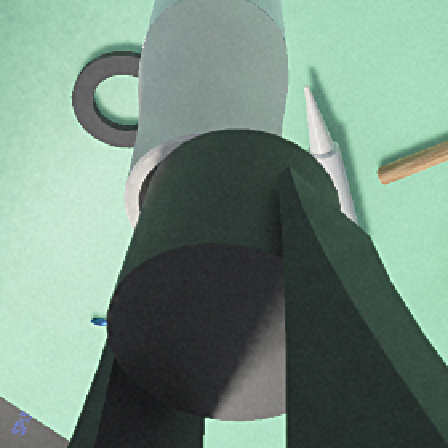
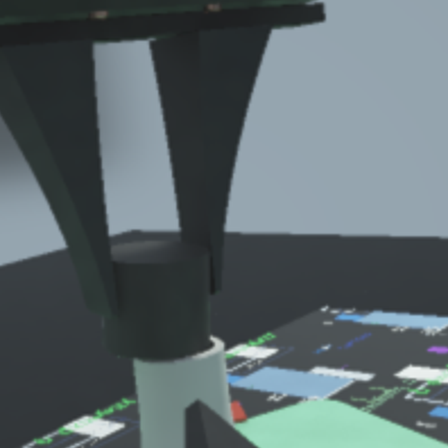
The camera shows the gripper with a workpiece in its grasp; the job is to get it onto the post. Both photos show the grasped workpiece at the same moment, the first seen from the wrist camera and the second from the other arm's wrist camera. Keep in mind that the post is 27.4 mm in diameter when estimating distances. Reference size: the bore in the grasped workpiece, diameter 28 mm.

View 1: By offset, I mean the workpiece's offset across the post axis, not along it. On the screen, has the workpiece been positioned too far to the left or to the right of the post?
It has been positioned too far to the right.
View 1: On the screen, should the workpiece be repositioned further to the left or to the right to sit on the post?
It should be repositioned further to the left.
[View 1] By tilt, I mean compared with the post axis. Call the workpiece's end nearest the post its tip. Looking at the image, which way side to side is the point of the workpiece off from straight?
Right
